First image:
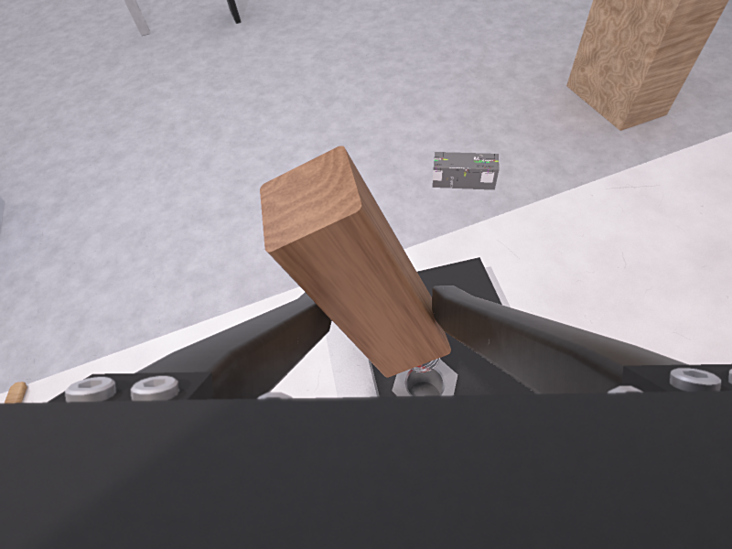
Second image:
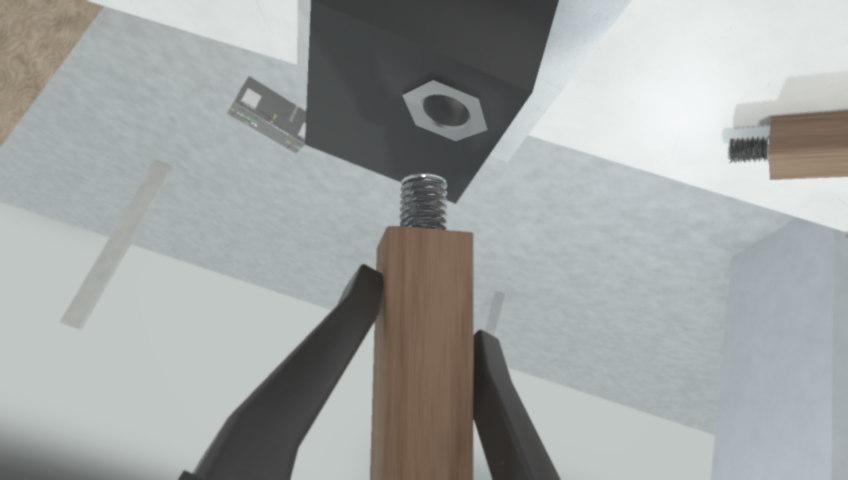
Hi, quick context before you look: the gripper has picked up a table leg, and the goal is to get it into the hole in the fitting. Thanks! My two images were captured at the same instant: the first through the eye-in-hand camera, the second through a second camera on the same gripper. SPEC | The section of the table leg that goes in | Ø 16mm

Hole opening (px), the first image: (425, 382)
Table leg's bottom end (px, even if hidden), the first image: (423, 355)
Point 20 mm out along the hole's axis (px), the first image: (426, 365)
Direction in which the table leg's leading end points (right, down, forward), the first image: [0.38, 0.52, 0.77]
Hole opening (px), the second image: (445, 112)
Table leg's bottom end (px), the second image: (423, 182)
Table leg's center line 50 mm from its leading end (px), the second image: (421, 329)
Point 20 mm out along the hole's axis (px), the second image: (428, 158)
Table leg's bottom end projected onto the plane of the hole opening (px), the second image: (447, 115)
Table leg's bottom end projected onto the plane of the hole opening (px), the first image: (422, 381)

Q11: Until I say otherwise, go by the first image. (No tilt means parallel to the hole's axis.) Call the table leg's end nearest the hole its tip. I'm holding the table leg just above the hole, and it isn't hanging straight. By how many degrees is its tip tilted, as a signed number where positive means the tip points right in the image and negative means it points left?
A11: 17°

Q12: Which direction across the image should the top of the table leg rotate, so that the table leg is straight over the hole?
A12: Right

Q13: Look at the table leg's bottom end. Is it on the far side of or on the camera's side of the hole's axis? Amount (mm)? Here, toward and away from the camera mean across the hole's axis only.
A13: Far side, 0.4 mm

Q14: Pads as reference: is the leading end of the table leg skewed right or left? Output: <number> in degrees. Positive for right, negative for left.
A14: 23

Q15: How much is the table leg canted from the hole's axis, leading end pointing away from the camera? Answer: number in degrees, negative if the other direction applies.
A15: 3

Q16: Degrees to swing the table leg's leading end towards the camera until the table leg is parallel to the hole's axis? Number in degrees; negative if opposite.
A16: 3

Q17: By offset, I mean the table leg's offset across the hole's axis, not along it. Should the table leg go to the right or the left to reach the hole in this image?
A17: The right

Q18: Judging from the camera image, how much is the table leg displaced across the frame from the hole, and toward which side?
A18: 1.4 mm toward the left
